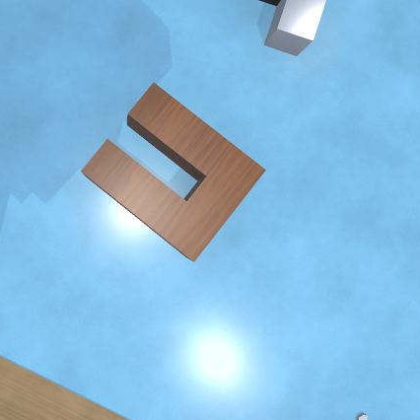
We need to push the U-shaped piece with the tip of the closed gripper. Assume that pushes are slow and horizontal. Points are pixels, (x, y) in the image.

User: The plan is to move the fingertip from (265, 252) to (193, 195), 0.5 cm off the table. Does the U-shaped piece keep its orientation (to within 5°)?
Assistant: Yes
